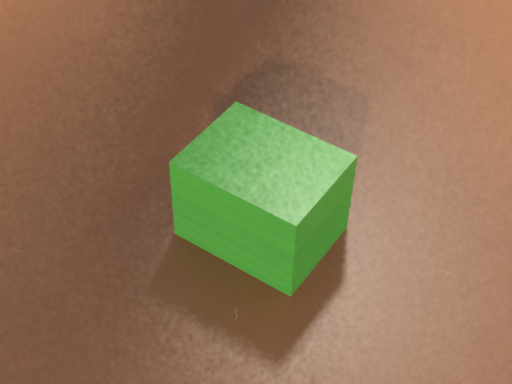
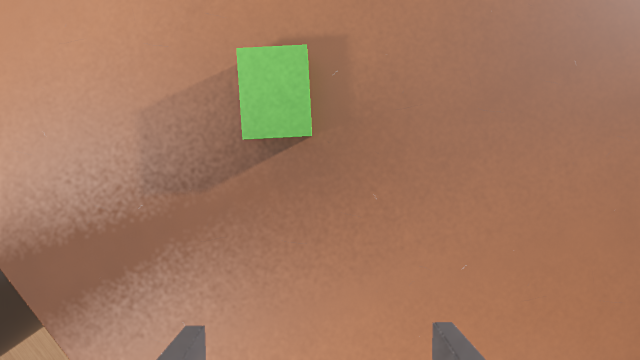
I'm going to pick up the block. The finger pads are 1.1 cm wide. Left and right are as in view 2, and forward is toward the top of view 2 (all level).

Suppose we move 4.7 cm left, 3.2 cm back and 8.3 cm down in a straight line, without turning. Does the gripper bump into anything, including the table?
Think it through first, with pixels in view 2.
Path of the gripper's tip: (319, 342) to (219, 326)
Height above the table: 16.4 cm to 8.1 cm
Nothing is in the way.
Answer: No.
